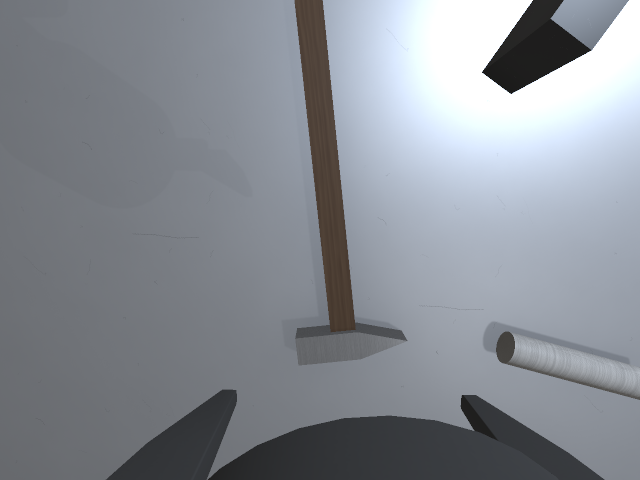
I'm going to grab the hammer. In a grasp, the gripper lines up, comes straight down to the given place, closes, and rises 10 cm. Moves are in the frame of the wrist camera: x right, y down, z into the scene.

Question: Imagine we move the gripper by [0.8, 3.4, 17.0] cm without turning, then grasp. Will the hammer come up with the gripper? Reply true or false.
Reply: false
